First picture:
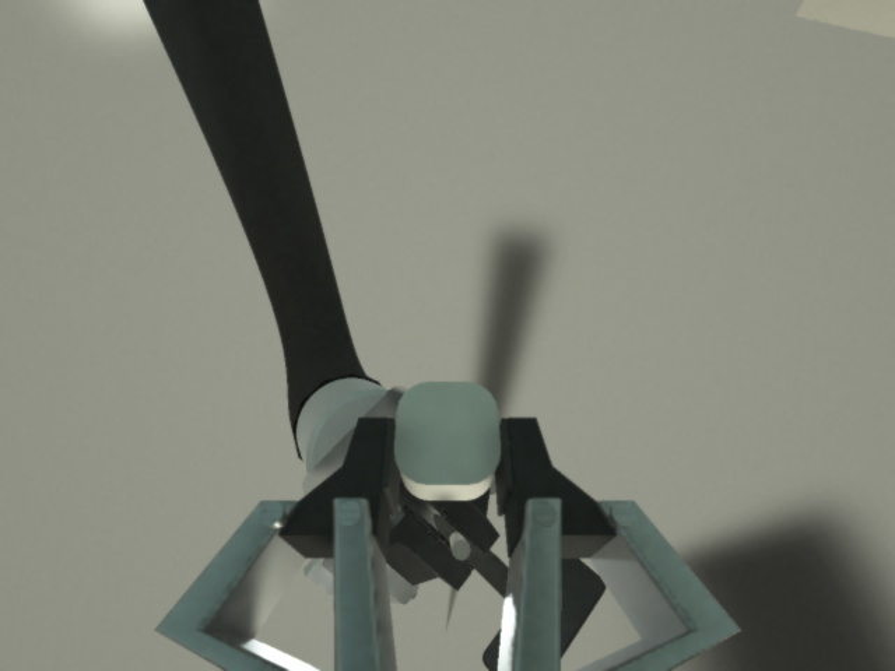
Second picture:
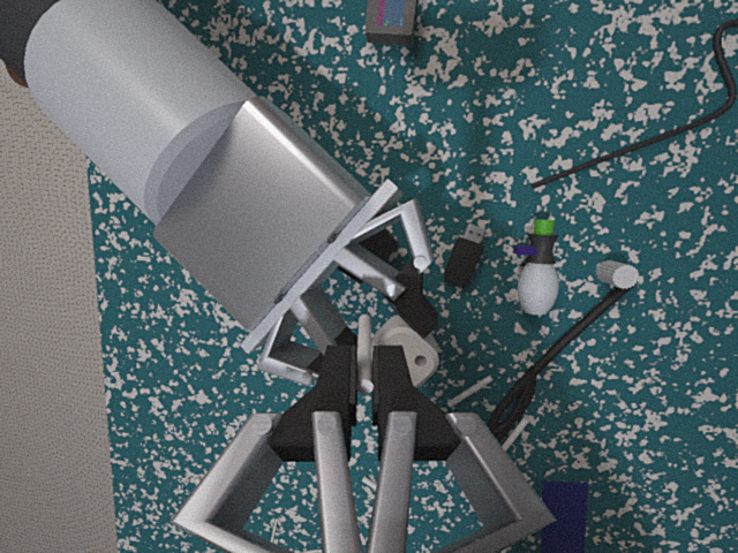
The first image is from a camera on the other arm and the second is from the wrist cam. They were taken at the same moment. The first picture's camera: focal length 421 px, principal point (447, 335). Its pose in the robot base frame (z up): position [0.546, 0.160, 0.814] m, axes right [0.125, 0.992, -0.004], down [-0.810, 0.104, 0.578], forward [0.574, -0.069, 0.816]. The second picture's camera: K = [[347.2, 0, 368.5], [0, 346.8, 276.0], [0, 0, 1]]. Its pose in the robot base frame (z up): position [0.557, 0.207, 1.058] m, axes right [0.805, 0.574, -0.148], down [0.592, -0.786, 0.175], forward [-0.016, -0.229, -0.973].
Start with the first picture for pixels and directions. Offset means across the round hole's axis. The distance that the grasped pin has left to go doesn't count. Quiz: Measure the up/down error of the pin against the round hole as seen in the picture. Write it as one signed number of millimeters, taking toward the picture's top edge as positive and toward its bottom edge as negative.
-28 mm
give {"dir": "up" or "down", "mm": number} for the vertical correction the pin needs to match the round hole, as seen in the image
{"dir": "up", "mm": 28}
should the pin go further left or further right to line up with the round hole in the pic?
further right
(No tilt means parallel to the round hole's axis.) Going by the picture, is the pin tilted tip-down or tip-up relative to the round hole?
tip-down
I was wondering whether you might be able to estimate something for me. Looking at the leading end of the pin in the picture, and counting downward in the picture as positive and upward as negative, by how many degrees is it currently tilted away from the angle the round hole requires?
+10°
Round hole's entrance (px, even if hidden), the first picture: (466, 436)
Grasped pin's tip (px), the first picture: (461, 549)
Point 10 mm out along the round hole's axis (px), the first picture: (465, 448)
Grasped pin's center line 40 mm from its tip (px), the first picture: (456, 539)
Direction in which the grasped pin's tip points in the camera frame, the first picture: [0.01, -0.39, -0.92]
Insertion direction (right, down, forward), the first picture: [0.00, -0.54, -0.84]
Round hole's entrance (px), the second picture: (420, 360)
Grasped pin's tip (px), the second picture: (364, 319)
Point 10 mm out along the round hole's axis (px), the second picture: (421, 372)
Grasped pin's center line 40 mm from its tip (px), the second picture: (364, 383)
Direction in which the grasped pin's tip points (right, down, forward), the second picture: [-0.01, -0.32, 0.95]
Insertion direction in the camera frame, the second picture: [0.11, -0.20, 0.97]
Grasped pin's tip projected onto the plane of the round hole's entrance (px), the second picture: (365, 317)
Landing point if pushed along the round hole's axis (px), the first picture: (461, 548)
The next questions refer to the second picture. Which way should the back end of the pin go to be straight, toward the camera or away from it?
Toward the camera, by 6°.
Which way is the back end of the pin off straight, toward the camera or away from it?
Away from the camera, by 6°.
